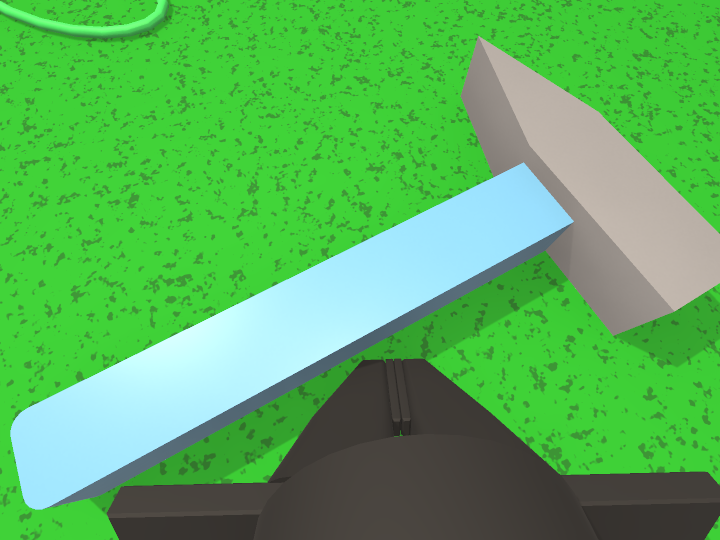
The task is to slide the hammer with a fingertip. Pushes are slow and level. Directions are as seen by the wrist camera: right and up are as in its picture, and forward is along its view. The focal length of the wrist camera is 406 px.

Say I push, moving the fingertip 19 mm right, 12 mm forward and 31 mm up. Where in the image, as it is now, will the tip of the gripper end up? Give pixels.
(448, 263)

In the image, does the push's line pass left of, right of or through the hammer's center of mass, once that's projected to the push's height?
Left of it

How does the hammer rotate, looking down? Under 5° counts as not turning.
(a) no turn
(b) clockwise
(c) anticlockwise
b
